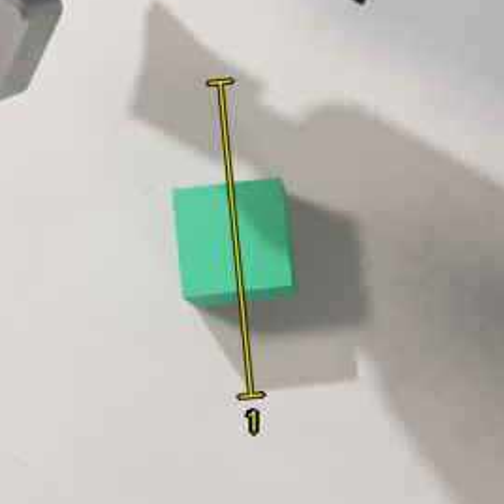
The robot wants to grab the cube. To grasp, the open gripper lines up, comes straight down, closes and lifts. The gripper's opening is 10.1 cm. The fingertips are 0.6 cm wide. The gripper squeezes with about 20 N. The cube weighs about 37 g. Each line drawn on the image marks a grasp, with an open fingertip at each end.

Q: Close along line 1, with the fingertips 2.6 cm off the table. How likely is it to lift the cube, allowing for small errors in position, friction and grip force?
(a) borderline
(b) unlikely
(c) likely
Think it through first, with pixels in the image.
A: Open fingertips: [220, 82] and [251, 395]
Way in: clear.
The fingers overlap it by 0.8 cm from their tips.
Width at the pads: 3.3 cm
Once gripped, the pads press on it head-on.
Weight: about 37 g
Center of mass: [236, 243], 0.1 cm horizontally from the middle of where it's gripped
The pads can hold that.
Answer: c
